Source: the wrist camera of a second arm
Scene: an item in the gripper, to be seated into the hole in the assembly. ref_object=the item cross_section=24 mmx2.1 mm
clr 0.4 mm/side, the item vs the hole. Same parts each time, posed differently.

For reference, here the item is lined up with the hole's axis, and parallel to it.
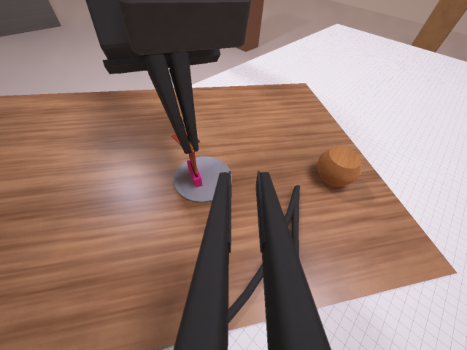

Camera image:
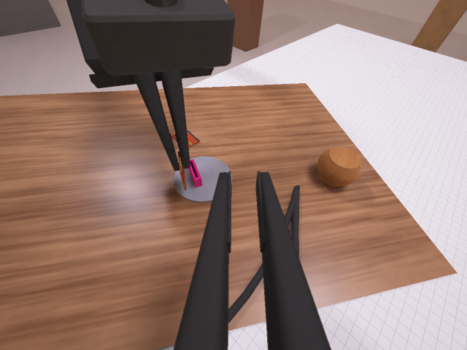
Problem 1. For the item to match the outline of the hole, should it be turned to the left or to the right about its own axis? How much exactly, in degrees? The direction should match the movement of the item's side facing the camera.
10° right
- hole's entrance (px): (193, 168)
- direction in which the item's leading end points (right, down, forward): [-0.07, 0.58, 0.81]
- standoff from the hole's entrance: 1 mm

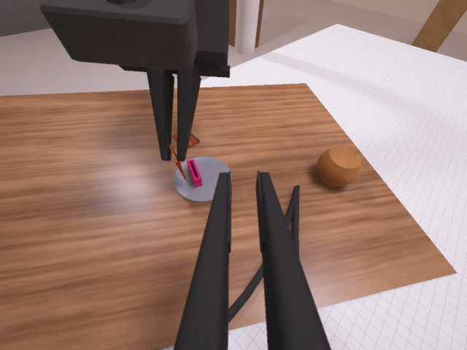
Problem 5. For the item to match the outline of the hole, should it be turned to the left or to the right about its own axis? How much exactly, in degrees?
2° left
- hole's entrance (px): (193, 168)
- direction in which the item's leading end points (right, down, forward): [0.06, 0.52, 0.85]
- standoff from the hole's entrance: 1 mm
